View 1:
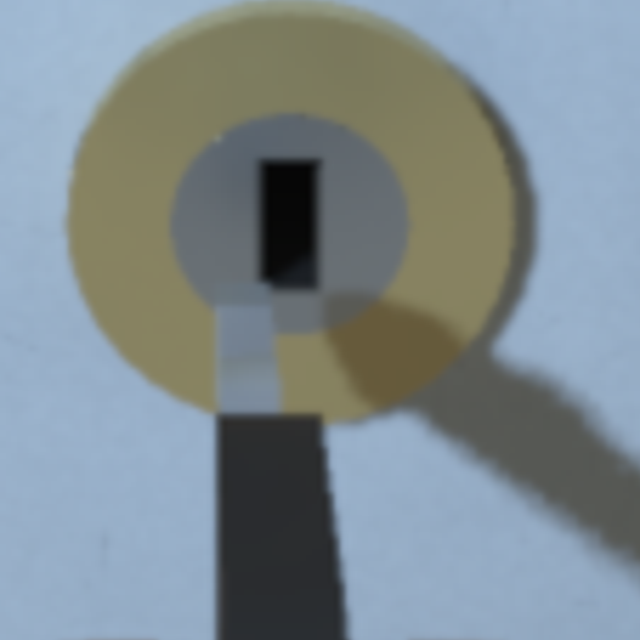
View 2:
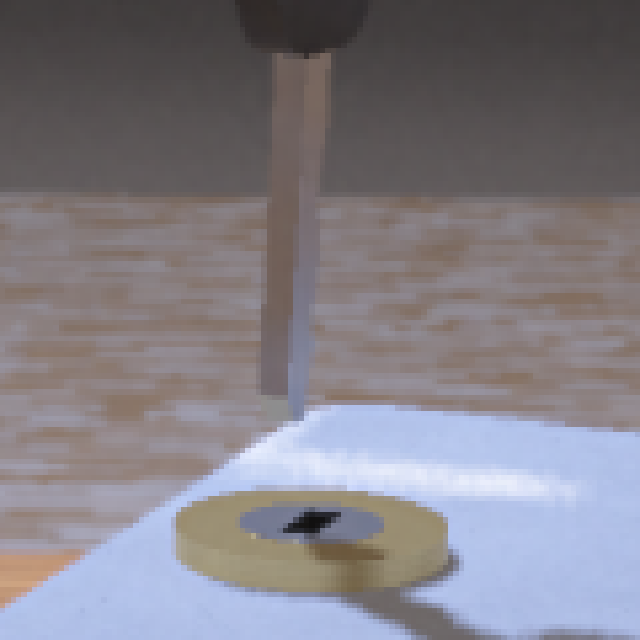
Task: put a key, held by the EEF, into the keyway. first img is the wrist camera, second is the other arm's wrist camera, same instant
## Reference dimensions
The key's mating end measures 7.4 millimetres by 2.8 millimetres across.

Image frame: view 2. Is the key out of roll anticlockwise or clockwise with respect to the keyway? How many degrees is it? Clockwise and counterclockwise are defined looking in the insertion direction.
0 degrees
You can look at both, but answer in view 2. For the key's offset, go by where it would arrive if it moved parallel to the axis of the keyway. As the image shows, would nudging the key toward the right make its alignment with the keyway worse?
No
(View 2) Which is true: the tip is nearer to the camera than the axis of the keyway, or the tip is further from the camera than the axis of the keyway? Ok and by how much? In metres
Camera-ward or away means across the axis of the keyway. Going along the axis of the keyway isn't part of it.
0.000 m
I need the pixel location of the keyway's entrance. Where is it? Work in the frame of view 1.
[289, 225]
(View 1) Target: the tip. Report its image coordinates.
[241, 303]
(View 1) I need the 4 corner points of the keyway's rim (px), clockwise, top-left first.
[258, 158], [321, 158], [320, 292], [258, 292]
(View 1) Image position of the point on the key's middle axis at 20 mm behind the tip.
[253, 490]
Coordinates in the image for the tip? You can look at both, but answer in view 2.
[284, 420]
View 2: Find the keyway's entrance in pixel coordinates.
[311, 523]
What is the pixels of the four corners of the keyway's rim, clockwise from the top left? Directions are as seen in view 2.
[278, 532], [308, 510], [344, 514], [314, 536]
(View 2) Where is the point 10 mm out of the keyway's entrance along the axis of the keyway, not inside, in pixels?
[313, 415]
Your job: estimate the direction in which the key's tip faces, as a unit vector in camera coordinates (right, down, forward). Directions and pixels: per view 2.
[-0.08, 0.92, 0.38]
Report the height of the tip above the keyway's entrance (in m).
0.009 m
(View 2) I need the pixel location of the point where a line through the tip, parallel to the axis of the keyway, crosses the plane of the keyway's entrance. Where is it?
[283, 521]
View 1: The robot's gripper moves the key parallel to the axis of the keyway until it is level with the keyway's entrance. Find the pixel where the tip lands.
[243, 232]
